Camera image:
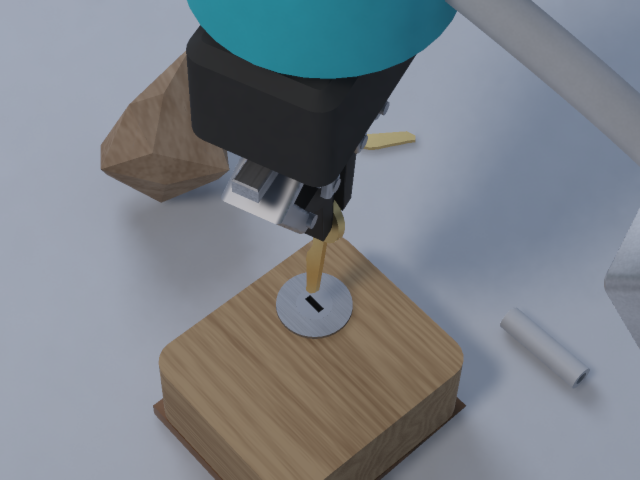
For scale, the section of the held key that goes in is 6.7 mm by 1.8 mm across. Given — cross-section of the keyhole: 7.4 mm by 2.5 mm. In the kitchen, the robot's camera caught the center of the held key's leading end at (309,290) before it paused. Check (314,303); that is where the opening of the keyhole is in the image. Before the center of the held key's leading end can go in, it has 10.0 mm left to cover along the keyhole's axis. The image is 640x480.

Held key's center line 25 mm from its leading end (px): (317,243)
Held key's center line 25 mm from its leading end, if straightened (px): (310,249)
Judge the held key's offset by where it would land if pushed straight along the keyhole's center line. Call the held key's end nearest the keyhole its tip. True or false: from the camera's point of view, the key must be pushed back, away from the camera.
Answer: True
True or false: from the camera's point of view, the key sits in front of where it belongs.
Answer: True
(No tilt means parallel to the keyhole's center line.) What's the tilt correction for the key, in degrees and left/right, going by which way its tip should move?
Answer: 5° right
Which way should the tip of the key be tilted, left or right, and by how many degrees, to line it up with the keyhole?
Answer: Right, 5 degrees
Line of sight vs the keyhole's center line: 32°
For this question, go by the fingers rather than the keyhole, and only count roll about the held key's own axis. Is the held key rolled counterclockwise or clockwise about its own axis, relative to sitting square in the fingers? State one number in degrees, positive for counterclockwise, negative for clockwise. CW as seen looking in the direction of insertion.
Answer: -21
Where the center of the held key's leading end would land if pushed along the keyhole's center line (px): (309,306)
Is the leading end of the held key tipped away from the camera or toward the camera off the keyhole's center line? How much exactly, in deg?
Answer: Toward, 5°
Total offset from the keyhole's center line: 1.9 mm
